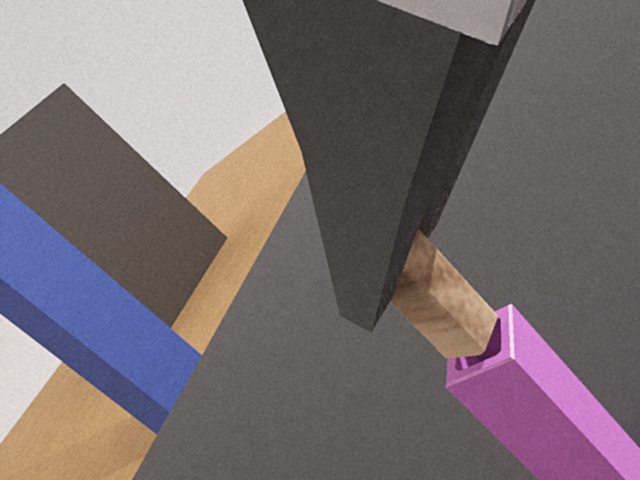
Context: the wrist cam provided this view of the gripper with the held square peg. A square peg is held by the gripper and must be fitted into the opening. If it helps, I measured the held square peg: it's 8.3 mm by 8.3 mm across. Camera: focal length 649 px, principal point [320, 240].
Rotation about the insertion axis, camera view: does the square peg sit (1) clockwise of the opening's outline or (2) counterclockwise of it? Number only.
1

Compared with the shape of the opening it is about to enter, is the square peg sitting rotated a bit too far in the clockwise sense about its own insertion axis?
Yes

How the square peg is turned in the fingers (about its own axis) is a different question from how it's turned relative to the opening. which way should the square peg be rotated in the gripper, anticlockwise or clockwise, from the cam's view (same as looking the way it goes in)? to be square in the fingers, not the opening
clockwise
